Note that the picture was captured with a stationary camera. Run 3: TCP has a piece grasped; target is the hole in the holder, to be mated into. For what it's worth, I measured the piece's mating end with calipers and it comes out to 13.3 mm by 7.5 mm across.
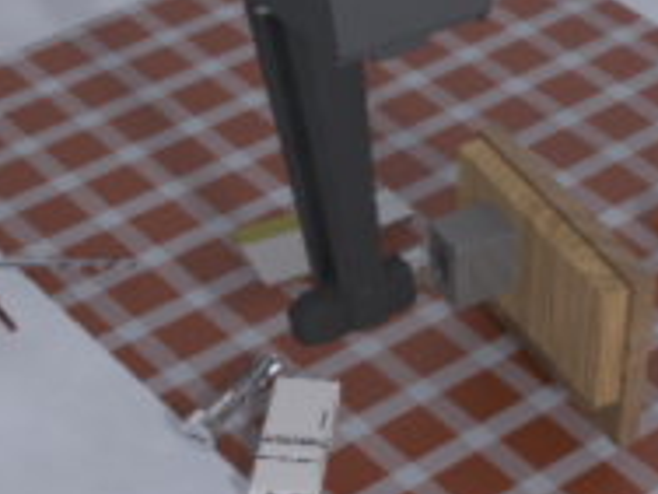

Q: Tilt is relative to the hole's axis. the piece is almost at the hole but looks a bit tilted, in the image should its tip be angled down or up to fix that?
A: its tip should be angled down.
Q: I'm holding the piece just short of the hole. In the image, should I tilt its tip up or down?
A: Down
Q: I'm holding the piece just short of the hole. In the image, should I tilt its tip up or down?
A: Down
